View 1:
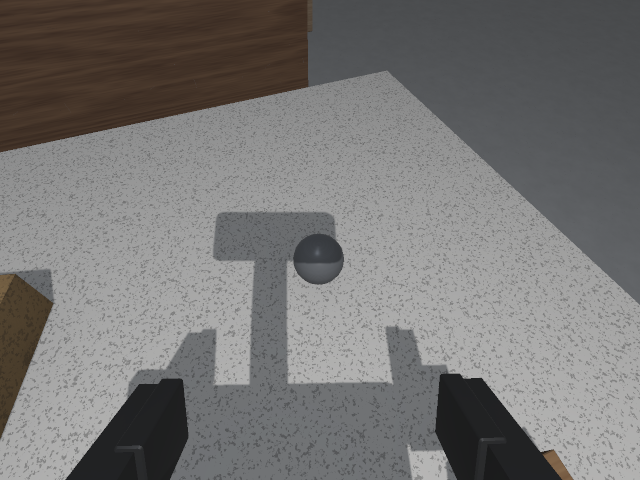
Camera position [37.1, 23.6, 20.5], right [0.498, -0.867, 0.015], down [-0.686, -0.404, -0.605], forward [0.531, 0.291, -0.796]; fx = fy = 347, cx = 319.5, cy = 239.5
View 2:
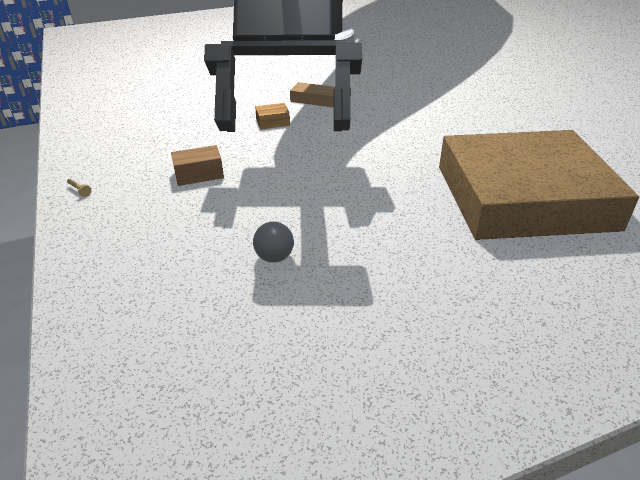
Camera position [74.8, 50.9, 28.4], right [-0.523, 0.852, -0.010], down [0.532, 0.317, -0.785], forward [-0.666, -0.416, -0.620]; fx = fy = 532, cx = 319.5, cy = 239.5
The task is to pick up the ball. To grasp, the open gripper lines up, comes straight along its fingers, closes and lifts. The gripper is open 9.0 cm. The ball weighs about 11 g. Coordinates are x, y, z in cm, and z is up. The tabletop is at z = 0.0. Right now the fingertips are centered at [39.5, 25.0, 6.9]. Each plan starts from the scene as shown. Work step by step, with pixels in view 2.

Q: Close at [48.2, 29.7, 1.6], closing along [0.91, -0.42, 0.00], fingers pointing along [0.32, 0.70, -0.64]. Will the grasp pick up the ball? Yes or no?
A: Open fingertips: [222, 262] and [319, 223]
Their height above the table: 1.6 cm
Way in: clear.
The fingers overlap it by 1.6 cm from their tips.
Width at the pads: 3.2 cm
Once gripped, the pads press on it about 10° from head-on.
Weight: about 11 g
Center of mass: [273, 242]
The pads can hold that.
Answer: Yes

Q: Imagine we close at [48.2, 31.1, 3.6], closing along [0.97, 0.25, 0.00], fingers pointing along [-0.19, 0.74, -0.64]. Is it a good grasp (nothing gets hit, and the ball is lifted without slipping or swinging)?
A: Open fingertips: [263, 263] and [304, 196]
Their height above the table: 3.6 cm
Way in: clear.
The fingers overlap it by 0.8 cm from their tips.
They meet a corner or a slope.
That's too steep for friction to hold.
Answer: No

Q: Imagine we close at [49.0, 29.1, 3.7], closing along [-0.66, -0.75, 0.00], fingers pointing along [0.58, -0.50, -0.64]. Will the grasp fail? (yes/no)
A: Open fingertips: [247, 193] and [272, 259]
Their height above the table: 3.7 cm
Way in: clear.
The fingers overlap it by 0.7 cm from their tips.
They meet a corner or a slope.
That's too steep for friction to hold.
Answer: yes

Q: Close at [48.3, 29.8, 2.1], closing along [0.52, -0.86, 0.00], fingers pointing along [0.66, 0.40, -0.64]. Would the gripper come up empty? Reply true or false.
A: Open fingertips: [216, 238] and [327, 237]
Their height above the table: 2.1 cm
Way in: clear.
The fingers overlap it by 1.4 cm from their tips.
Width at the pads: 3.1 cm
Once gripped, the pads press on it about 10° from head-on.
Weight: about 11 g
Center of mass: [273, 242]
The pads can hold that.
Answer: false
